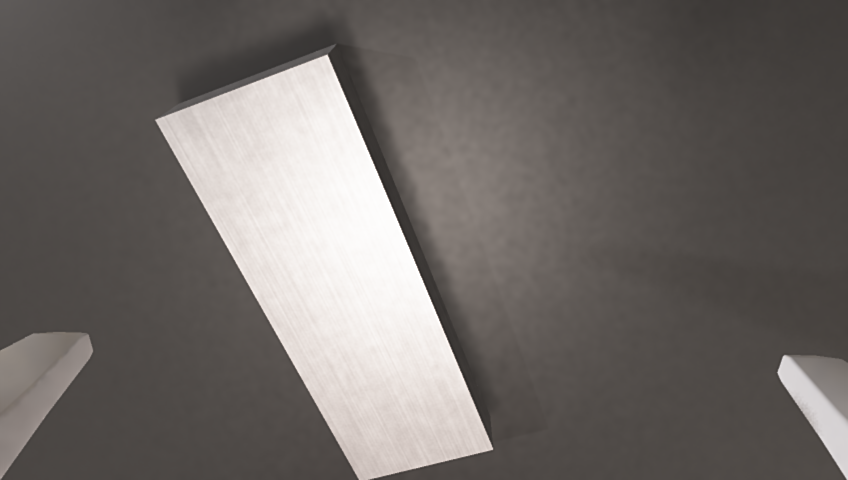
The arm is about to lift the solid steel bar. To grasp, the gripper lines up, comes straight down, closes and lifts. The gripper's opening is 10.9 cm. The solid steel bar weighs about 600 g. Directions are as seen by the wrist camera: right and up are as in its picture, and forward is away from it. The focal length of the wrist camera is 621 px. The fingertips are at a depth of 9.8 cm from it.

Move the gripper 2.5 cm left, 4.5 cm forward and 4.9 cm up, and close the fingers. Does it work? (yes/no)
no

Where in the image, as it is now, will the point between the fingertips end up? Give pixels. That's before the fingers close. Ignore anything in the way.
[322, 105]

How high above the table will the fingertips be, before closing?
1.2 cm

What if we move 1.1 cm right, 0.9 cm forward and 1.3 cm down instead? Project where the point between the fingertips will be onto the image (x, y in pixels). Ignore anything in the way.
[497, 417]

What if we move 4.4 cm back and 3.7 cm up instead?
[438, 29]
